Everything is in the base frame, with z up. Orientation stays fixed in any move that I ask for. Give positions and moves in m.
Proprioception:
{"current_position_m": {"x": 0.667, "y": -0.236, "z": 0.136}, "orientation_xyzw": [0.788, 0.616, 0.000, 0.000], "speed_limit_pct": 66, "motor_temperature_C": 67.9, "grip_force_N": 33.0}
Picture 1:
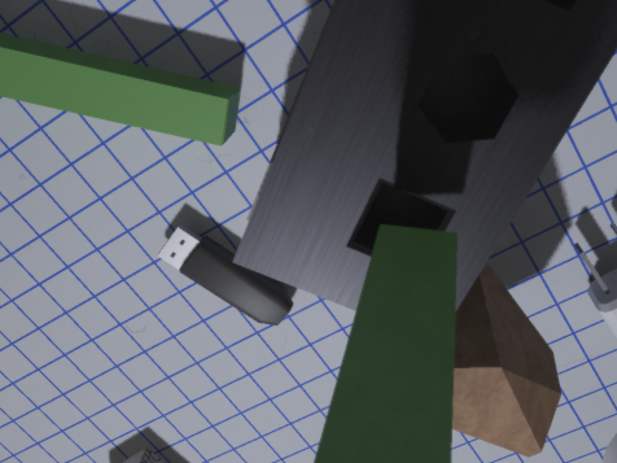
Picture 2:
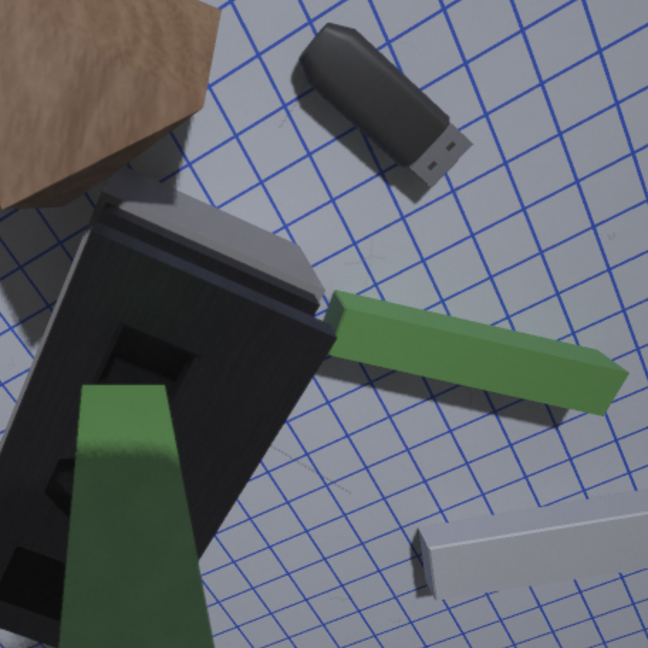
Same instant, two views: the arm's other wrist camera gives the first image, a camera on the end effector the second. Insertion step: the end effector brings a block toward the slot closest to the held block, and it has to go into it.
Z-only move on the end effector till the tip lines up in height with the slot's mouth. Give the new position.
{"x": 0.667, "y": -0.236, "z": 0.121}

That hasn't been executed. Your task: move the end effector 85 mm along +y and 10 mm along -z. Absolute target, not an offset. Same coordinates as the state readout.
{"x": 0.667, "y": -0.151, "z": 0.126}
